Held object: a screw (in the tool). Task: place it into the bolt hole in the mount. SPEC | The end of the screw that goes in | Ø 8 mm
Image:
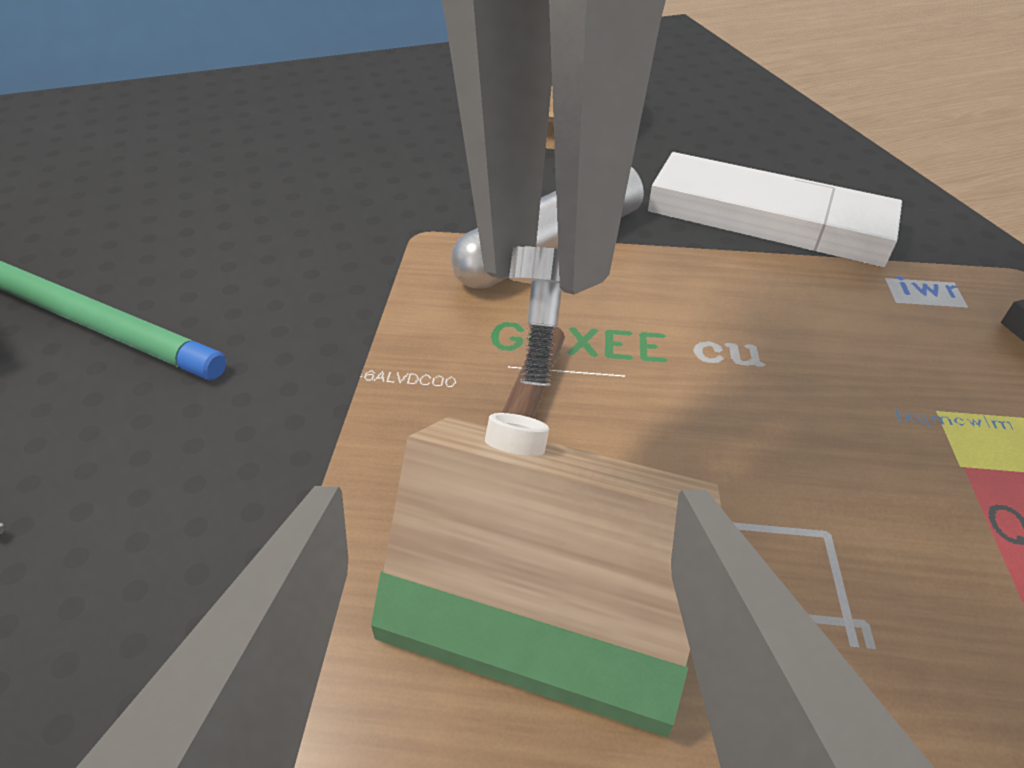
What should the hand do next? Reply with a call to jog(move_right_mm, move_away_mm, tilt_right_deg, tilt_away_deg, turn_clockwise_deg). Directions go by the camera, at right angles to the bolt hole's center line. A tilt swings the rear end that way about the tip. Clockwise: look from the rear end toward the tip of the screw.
jog(-1.9, 0.9, 5, -6, 0)
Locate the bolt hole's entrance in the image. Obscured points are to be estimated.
(519, 421)
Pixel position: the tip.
(535, 384)
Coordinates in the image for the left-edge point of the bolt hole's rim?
(502, 417)
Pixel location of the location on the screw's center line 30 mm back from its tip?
(549, 264)
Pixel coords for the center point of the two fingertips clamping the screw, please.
(546, 279)
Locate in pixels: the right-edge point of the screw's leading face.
(550, 385)
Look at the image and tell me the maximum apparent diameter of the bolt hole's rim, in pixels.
35 px
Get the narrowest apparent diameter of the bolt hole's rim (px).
7 px
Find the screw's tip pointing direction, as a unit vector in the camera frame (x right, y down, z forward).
[-0.12, 0.99, 0.05]
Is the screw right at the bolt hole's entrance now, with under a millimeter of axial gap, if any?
No
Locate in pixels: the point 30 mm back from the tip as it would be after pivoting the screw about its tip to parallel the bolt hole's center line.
(559, 265)
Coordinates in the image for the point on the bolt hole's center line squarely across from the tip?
(527, 381)
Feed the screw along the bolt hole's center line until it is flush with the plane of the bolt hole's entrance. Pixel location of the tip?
(526, 423)
